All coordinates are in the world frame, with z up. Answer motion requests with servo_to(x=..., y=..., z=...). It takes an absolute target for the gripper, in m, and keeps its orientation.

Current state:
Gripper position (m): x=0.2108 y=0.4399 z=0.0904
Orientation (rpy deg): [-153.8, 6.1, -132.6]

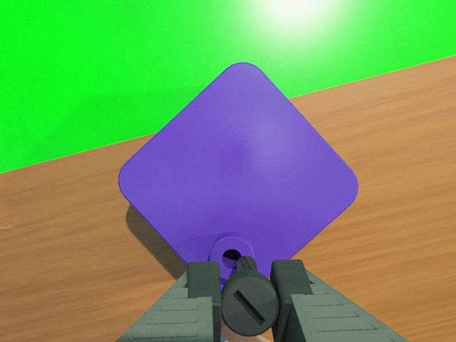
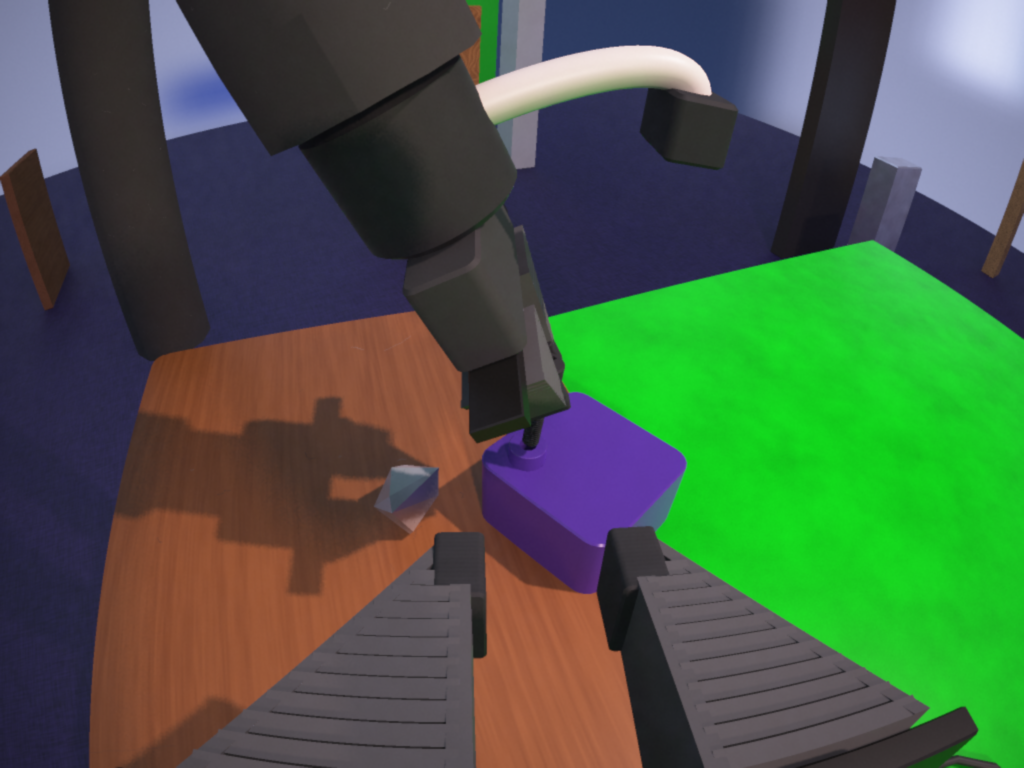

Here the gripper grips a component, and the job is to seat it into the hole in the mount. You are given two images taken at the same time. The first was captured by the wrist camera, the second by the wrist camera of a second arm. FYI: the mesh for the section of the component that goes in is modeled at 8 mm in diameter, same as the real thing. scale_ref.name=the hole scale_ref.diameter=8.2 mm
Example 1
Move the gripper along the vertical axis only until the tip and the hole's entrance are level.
servo_to(x=0.2108, y=0.4399, z=0.0823)
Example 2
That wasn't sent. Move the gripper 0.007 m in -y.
servo_to(x=0.2108, y=0.4329, z=0.0904)
